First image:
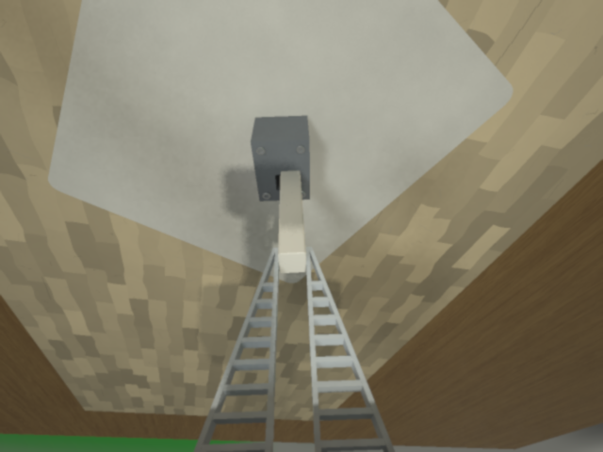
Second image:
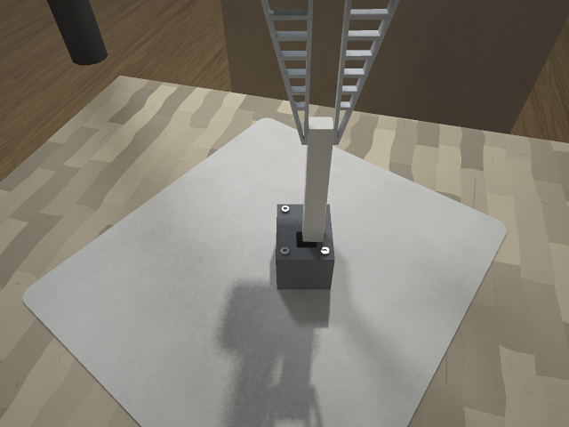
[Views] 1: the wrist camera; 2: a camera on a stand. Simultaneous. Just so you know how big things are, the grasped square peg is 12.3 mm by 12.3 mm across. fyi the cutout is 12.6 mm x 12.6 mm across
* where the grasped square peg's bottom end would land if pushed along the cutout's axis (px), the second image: [312, 235]
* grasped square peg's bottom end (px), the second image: [312, 234]
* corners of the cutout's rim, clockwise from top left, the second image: [296, 231], [316, 231], [317, 247], [296, 247]
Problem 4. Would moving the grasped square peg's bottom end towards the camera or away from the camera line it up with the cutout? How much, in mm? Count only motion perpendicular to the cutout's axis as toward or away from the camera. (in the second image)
towards, 3.3 mm
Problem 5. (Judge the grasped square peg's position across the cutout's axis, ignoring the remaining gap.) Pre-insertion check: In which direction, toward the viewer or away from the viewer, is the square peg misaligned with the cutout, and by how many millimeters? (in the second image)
Away from the viewer, 3.3 mm
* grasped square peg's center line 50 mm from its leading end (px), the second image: [317, 167]
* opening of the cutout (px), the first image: [285, 182]
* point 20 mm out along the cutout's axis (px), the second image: [307, 217]
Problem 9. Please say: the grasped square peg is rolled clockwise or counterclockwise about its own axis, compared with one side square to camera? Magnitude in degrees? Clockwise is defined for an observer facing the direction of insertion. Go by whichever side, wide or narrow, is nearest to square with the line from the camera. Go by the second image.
counterclockwise, 6°
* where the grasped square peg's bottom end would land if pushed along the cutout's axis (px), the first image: [290, 178]
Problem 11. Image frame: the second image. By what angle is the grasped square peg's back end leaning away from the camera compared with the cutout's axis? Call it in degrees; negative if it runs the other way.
6
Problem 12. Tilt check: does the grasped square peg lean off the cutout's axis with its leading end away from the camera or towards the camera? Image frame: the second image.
towards
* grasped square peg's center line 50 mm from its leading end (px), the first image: [291, 227]
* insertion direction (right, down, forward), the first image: [-0.02, -0.69, 0.72]
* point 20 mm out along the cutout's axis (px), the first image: [284, 202]
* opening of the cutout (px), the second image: [306, 239]
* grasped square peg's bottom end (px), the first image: [290, 179]
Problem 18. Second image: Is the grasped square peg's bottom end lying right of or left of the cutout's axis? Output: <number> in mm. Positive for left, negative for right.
-3.4
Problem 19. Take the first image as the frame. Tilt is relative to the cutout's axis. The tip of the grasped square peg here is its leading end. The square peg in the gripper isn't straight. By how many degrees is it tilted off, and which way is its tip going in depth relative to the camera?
6°, tip away from the camera
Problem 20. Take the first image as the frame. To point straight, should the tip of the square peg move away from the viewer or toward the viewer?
toward
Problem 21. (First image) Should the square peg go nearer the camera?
No
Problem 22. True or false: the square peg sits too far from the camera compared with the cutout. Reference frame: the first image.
False
